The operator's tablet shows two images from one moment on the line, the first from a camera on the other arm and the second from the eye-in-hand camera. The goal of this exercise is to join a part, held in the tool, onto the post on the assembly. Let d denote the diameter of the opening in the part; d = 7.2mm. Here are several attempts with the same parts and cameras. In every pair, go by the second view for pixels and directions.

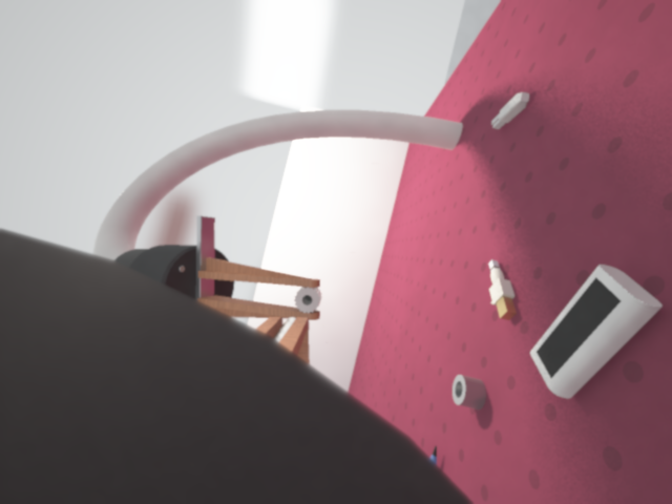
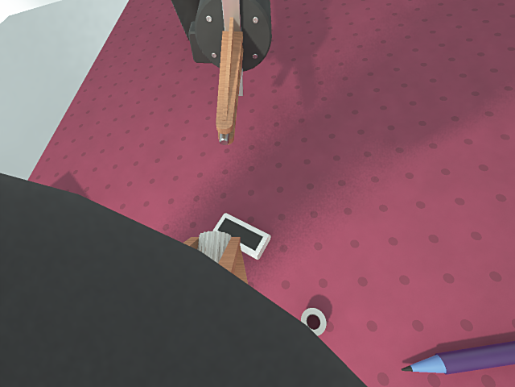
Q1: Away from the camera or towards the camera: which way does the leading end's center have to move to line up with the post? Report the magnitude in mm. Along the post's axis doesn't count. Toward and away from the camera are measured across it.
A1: 0.0 mm
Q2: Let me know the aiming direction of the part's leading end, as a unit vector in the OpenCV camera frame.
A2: [0.00, -0.87, 0.48]

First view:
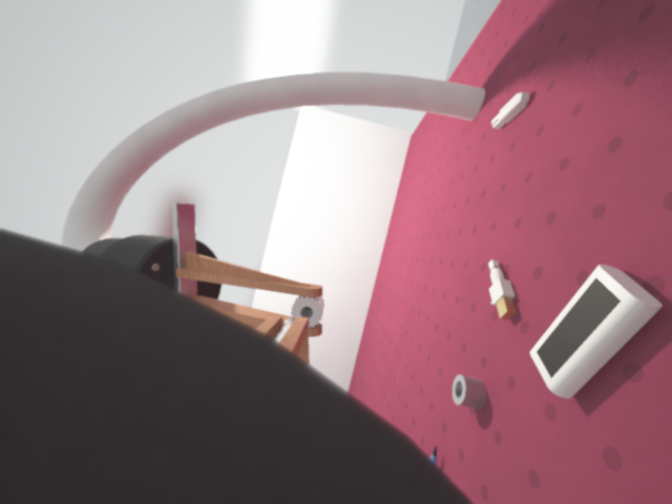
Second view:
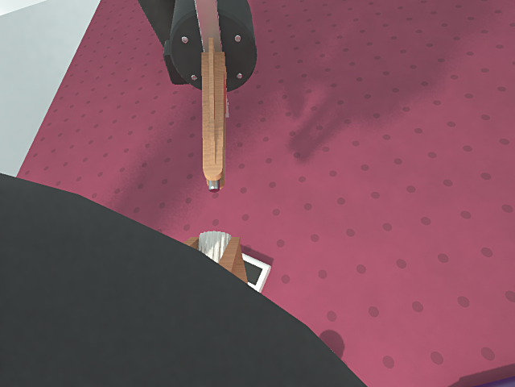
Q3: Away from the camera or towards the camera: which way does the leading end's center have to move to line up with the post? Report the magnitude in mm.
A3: 3.8 mm towards
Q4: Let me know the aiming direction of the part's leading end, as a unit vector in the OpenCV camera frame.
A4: [0.00, -0.87, 0.48]

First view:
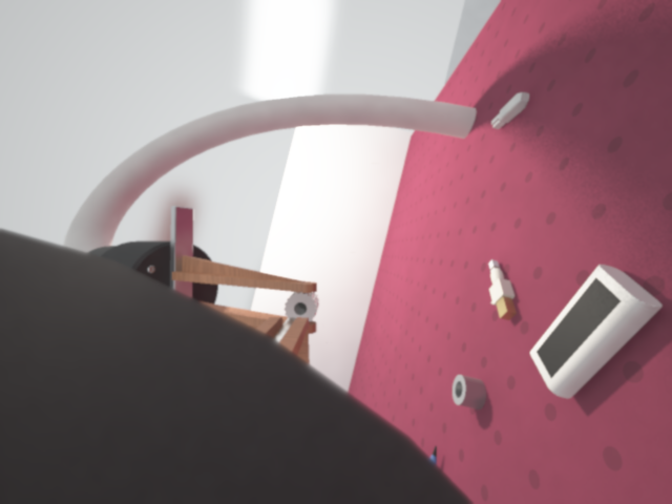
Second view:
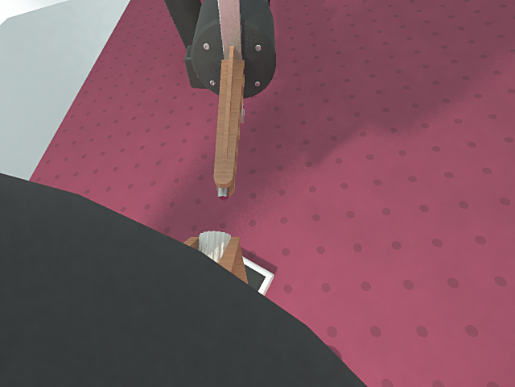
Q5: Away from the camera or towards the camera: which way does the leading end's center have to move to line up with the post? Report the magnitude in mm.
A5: 1.2 mm towards
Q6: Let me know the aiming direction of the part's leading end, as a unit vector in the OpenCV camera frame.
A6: [0.00, -0.87, 0.49]
